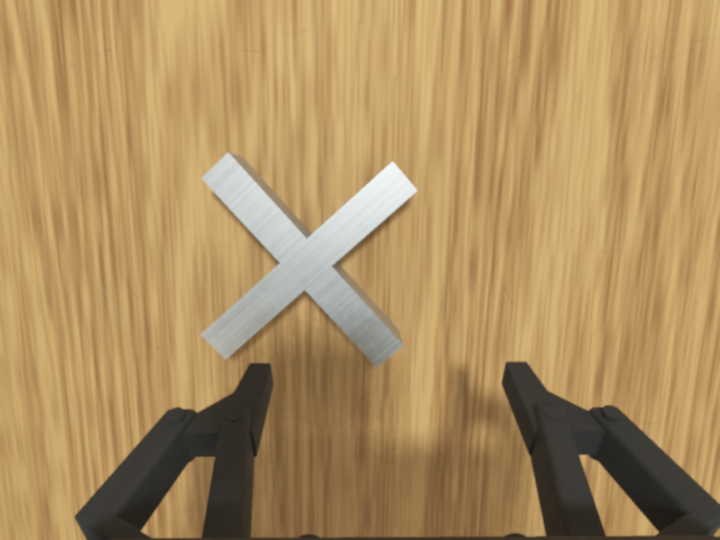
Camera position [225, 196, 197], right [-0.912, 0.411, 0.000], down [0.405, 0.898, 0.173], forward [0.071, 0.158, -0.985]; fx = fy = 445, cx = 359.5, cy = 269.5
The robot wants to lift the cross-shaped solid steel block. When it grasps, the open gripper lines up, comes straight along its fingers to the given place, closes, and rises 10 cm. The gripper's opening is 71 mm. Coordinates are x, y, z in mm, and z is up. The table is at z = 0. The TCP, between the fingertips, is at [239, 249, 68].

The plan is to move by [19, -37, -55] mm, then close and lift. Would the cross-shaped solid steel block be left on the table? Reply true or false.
false

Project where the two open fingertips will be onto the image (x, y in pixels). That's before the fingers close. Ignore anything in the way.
[217, 264] and [386, 263]

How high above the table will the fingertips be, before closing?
13 mm
